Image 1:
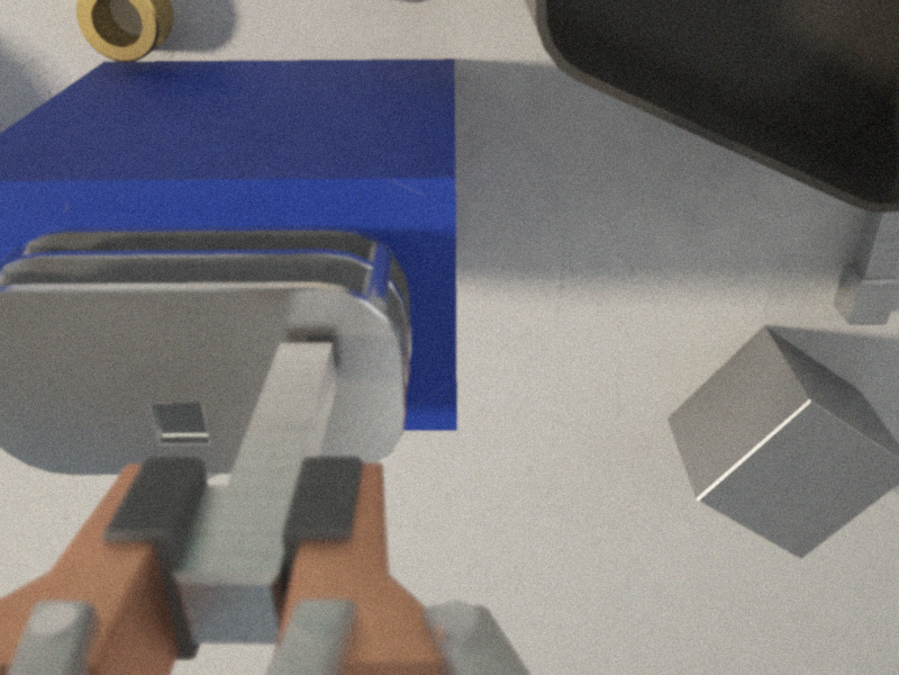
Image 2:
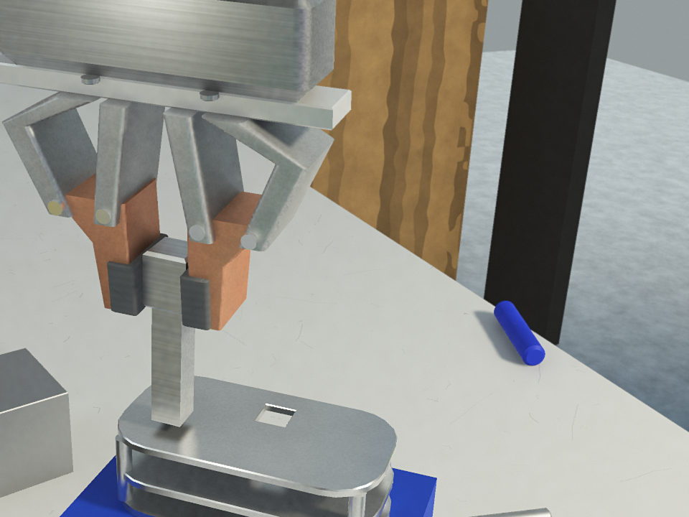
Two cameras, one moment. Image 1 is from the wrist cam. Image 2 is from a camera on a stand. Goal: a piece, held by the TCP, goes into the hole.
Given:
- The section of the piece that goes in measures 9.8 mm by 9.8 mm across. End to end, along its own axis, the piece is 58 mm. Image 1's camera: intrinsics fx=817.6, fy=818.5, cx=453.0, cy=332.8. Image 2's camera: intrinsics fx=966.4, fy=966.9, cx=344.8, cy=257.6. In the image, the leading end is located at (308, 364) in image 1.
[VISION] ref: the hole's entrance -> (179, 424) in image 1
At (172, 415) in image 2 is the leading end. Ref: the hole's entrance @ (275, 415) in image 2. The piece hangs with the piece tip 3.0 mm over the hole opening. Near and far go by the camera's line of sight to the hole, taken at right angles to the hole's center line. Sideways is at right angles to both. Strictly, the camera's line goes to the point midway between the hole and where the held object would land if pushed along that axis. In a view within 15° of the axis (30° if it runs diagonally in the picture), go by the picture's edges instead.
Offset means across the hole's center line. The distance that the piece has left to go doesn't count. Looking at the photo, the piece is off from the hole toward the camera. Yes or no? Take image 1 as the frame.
Yes
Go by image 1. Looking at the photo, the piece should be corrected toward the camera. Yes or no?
No
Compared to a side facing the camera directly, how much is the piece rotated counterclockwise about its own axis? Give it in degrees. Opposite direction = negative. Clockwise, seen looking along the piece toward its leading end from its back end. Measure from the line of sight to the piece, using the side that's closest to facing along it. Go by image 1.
20
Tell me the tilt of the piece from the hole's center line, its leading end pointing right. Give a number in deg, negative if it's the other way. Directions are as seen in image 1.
1
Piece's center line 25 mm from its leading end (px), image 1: (282, 449)
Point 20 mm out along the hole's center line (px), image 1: (149, 492)
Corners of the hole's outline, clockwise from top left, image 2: (266, 404), (295, 410), (284, 426), (254, 420)
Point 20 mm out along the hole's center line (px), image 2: (277, 361)
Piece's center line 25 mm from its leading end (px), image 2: (173, 346)
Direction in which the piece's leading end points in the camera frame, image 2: [-0.08, 0.91, 0.41]
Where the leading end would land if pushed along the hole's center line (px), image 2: (172, 423)
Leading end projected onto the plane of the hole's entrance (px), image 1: (311, 355)
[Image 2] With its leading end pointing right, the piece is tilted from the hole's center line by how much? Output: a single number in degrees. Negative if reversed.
-1
